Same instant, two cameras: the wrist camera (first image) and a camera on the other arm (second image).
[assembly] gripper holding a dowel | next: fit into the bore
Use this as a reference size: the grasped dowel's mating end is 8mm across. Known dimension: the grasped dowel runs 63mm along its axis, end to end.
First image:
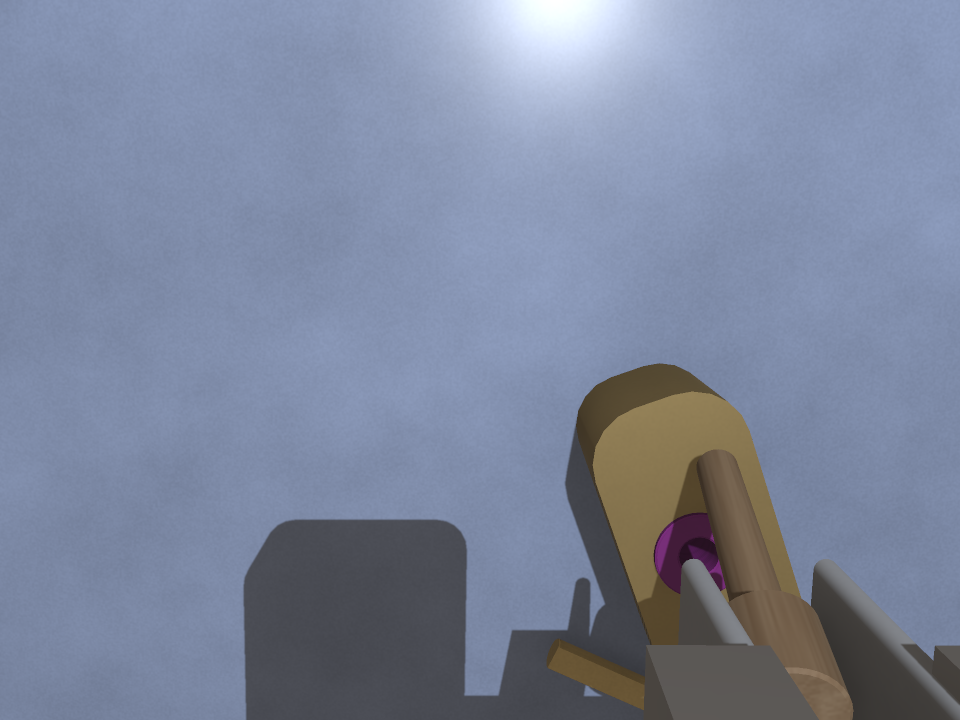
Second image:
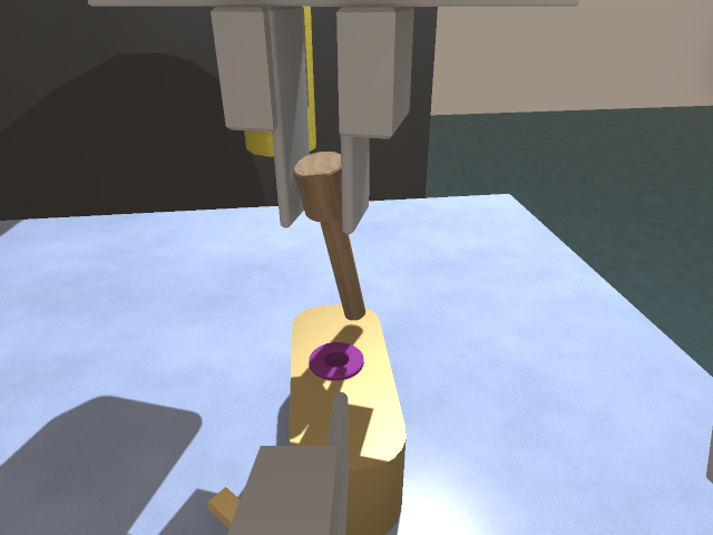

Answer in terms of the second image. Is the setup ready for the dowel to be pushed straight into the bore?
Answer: No. Swing the dowel's back end 10° to the right and 11° away from the viewer, pivoting on its leading end. Shift the dowel 7.1 mm to the left and 20.3 mm toward the viewer. Then push it straight in.
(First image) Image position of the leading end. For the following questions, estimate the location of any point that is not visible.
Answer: (716, 463)
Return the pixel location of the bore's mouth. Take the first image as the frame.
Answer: (699, 557)
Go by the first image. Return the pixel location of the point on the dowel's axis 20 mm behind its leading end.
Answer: (733, 521)
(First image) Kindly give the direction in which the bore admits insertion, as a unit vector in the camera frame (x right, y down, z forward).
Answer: [0.01, -0.18, 0.98]
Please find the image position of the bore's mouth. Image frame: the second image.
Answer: (336, 358)
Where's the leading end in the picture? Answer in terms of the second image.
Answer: (355, 314)
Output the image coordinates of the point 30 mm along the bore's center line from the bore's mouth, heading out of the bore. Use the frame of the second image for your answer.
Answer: (333, 282)
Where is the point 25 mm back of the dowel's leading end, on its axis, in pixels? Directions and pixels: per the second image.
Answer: (343, 263)
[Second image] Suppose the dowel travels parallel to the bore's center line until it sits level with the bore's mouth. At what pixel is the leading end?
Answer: (355, 322)
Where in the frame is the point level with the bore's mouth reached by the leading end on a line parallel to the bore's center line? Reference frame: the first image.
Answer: (711, 458)
